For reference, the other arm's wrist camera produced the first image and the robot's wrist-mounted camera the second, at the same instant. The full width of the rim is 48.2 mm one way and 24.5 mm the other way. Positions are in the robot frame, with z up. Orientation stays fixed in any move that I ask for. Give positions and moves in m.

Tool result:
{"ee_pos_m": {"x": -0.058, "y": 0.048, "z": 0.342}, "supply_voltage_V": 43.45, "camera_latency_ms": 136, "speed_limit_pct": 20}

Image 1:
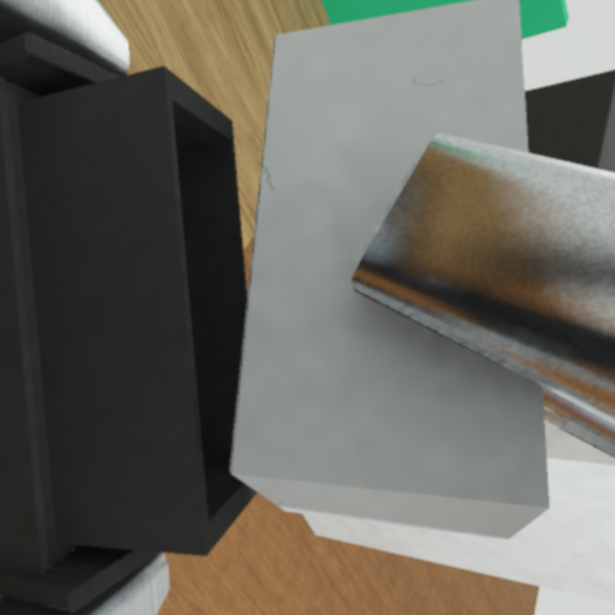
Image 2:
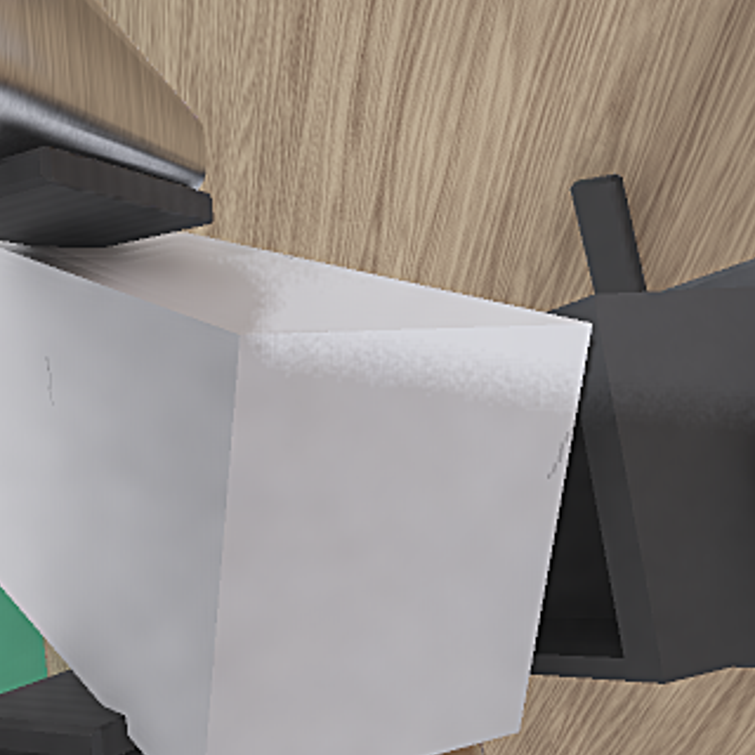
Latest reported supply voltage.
43.45 V
